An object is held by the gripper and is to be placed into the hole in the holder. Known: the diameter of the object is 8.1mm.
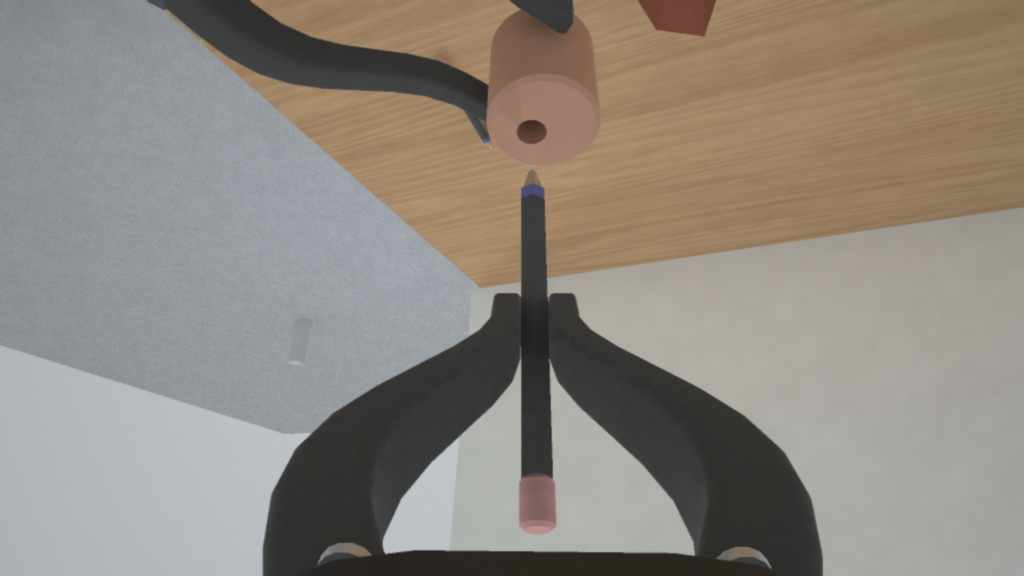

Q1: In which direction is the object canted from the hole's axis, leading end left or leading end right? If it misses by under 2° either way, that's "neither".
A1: neither
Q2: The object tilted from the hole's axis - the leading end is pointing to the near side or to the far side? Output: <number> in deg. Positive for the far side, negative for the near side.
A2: -1
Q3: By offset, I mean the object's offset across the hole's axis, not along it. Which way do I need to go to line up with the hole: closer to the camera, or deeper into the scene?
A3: Closer to the camera.
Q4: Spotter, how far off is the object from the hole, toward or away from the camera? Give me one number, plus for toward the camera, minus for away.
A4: -4.3 mm
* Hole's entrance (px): [531, 132]
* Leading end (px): [532, 166]
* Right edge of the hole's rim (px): [546, 131]
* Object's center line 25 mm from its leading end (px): [533, 225]
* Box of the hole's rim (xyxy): [516, 119, 546, 144]
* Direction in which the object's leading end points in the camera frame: [0.01, -0.80, 0.59]
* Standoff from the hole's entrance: 11.2 mm
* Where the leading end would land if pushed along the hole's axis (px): [531, 142]
